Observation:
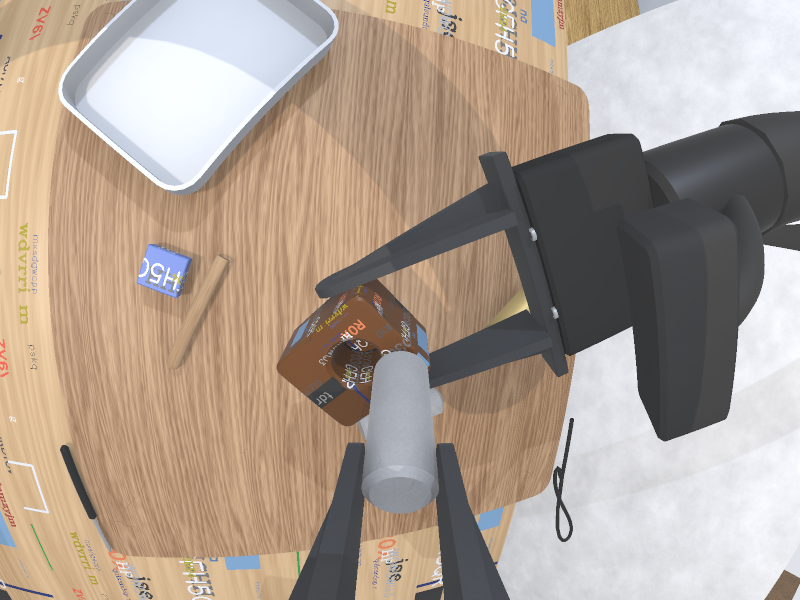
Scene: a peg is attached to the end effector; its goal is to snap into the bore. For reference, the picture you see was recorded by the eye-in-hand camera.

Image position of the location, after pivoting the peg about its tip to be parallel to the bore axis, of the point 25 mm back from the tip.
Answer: (400,416)

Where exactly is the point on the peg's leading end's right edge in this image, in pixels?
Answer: (422,372)

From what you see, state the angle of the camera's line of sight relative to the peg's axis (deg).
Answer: 34

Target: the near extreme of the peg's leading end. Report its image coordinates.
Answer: (403,353)

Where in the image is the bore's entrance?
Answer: (356,365)

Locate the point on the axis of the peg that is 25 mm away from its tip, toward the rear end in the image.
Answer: (400,416)

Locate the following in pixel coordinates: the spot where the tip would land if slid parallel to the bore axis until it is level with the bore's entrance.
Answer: (401,367)

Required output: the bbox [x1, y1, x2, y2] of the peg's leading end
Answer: [379, 353, 422, 388]

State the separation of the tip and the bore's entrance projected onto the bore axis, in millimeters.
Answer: 2.4

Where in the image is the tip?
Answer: (401,371)

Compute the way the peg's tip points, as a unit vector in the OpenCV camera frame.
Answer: [0.00, -0.41, 0.91]

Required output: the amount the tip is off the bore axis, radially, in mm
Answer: 16.4
